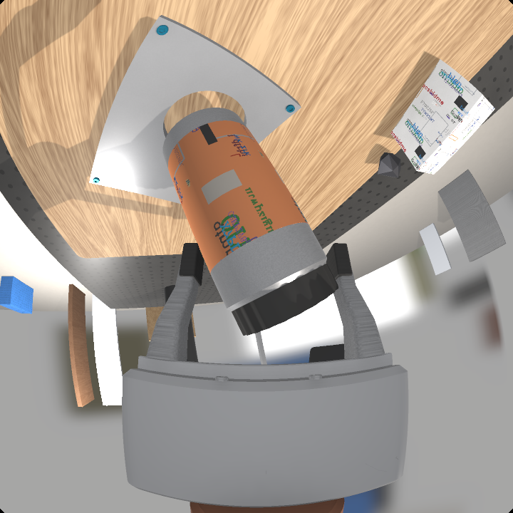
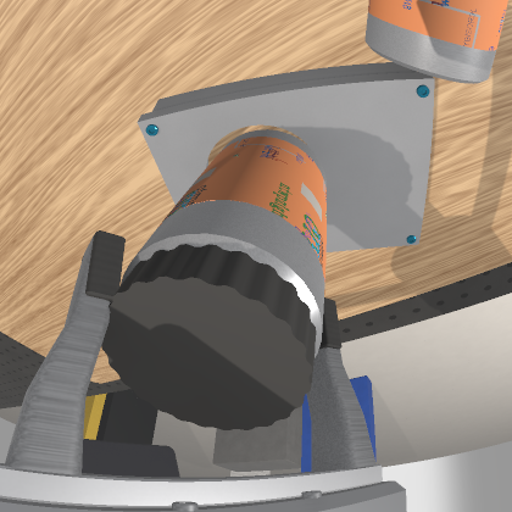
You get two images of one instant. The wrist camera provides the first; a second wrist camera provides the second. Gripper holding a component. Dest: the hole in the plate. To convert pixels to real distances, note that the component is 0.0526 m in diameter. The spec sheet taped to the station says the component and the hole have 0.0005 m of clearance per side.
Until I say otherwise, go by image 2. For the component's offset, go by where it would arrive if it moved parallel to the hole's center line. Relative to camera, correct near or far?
Far
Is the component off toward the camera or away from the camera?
toward the camera
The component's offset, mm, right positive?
3.3 mm
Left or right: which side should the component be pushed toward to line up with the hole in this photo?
left
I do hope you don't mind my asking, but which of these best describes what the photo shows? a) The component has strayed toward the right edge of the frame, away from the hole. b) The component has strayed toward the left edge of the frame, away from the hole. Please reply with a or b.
a
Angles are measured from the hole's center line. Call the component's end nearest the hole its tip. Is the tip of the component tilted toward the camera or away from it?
away
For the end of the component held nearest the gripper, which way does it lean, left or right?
left
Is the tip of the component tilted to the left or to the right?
The tip is tilted to the right.
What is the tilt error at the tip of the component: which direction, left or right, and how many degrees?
Right, 8°
